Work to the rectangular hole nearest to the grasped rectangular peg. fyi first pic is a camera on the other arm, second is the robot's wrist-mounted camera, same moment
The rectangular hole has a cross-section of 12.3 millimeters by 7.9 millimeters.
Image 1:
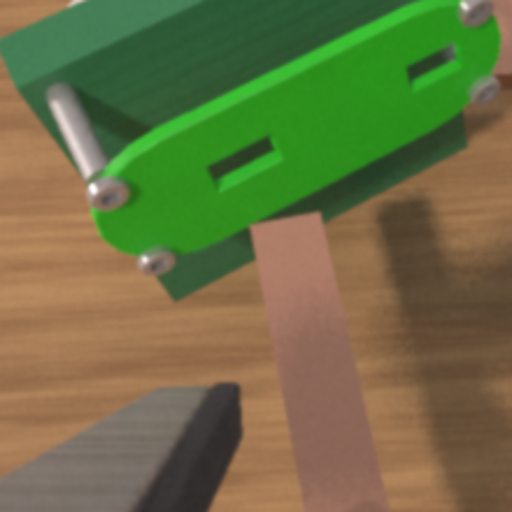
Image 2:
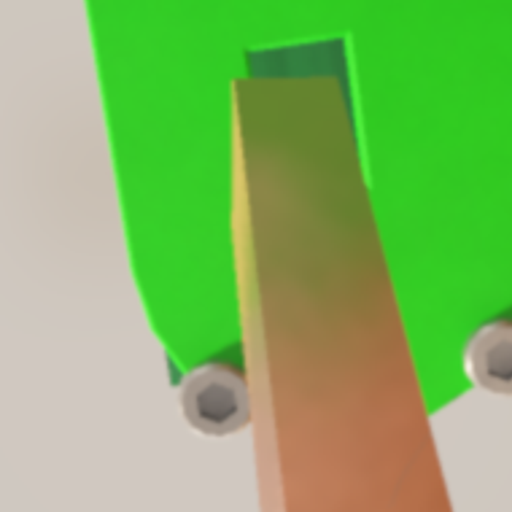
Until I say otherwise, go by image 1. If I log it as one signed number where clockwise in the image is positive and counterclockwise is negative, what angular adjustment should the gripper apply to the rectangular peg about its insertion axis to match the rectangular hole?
-9°
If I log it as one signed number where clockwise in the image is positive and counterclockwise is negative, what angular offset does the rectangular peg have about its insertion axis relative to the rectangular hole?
9°
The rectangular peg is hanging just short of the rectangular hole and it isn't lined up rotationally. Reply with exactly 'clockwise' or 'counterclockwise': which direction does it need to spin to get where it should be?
counterclockwise
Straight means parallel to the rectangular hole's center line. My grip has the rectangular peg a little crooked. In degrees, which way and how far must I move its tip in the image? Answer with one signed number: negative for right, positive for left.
15°
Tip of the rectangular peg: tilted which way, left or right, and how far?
15° to the right
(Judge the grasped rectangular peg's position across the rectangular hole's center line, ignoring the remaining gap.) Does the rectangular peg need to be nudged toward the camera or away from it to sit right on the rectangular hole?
Away from it
